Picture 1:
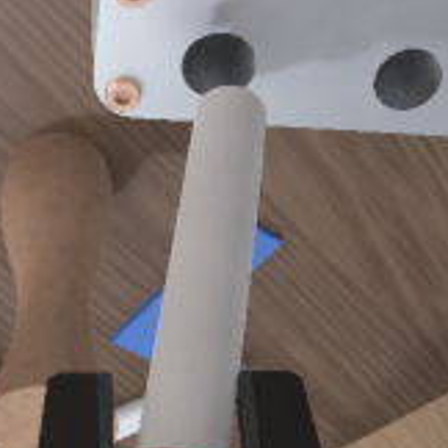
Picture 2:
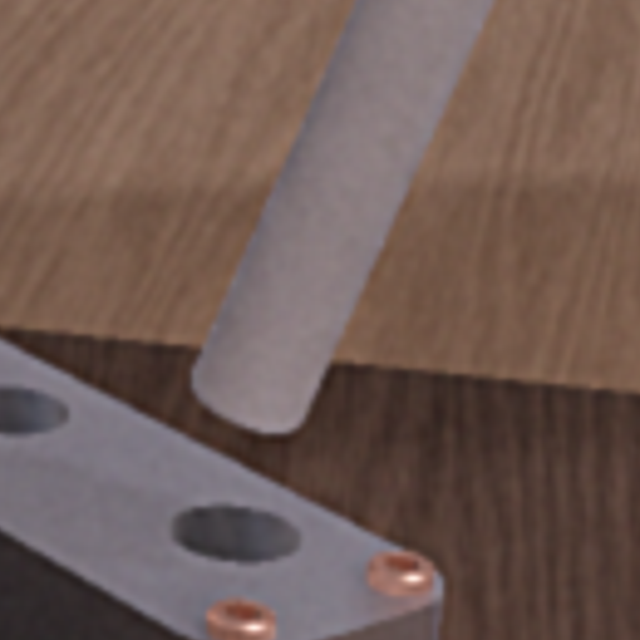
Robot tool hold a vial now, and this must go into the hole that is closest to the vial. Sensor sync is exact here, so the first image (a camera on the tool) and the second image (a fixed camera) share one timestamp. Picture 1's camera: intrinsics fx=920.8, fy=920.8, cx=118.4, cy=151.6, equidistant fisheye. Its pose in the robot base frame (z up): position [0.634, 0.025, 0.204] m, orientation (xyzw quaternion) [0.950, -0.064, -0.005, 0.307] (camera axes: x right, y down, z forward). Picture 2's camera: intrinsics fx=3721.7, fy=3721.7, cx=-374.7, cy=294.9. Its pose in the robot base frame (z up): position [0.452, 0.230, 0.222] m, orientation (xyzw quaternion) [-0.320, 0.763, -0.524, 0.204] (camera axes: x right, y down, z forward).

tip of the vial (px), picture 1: (232,108)
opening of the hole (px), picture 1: (218,66)
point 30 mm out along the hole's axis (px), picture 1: (242,165)
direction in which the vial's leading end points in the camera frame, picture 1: [0.18, -0.74, 0.65]
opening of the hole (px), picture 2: (234,533)
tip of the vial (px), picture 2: (242,406)
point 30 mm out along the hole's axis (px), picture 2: (260,258)
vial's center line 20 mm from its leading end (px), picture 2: (321,231)
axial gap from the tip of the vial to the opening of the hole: 13.9 mm
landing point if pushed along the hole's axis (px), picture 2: (231,531)
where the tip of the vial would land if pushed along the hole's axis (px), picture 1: (221,66)
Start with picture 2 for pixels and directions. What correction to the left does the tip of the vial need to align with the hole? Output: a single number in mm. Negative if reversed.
-0.3
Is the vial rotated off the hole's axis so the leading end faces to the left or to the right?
left
